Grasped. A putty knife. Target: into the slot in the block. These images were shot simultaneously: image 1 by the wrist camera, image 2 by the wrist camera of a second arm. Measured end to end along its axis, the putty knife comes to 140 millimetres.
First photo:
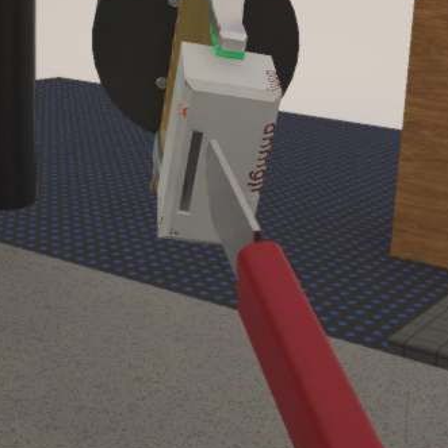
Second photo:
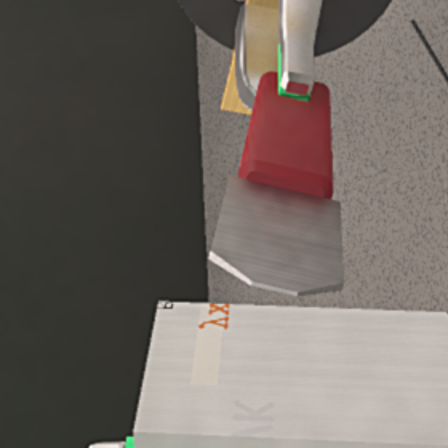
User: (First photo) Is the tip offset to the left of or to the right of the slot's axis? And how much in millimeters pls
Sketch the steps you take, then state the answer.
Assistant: Tip at [207, 166], slot at [190, 173]
Gap along the axis ≈ 14.4 mm
Pushed straight in, it lands at [204, 144]
Its miss has a component of 16.4 px right
Scale that way ≈ 3.51 px/mm
Offset = 16.4 / 3.51 = 4.7 mm
Answer: right, 4.7 mm

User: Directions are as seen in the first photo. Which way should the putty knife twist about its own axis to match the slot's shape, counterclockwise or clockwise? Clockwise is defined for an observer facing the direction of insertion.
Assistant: clockwise

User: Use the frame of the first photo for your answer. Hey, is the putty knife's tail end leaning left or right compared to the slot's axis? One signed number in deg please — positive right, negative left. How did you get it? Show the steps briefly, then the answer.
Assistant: Tip at [207, 166]
50 mm back along its center line: [255, 272]
If it were straight, that would be at [218, 265]
The difference has a component of 36.8 px right
At about 4.42 px/mm, that's 36.8 / 4.42 = 8.3 mm
Its tail end leans asin(8.3 / 50) = 10° that way, so its tip points left
Answer: 10

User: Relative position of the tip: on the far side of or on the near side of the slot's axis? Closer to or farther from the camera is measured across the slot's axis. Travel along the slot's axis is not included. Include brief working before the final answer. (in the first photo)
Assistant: The first photo: tip at [207, 166], slot at [190, 173]
The second photo: tip at [274, 289], slot at [334, 330]
Let g be the gap along the axis, d the offset away from the first photo's camera, and s the offset to the right in the first photo
s ≈ 4.7 mm
In the first photo it looks -1.5 mm out along the axis: 0.45 g + 0.89 d - 0.02 s = -1.5
In the second photo it looks 7.4 mm out along the axis: 0.6 g - 0.27 d - 0.76 s = 7.4
Solving: g = 14.3 mm, d = -8.8 mm
Answer: near side

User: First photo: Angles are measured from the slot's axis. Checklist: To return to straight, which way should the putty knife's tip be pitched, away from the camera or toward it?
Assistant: The tip should be pitched 4° away from the camera.

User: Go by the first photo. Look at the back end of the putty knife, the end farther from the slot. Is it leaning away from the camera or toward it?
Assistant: Away
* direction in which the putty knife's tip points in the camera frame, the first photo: [-0.28, -0.55, 0.78]
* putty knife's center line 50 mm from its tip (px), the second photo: [283, 193]
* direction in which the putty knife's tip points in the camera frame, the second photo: [-0.09, 0.31, -0.95]
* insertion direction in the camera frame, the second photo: [-0.07, 0.47, -0.88]
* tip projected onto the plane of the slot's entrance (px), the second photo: [272, 340]

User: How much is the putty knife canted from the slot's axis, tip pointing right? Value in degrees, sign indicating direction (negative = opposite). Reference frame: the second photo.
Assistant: -1

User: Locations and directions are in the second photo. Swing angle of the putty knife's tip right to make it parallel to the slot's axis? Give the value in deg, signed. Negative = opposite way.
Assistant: 1
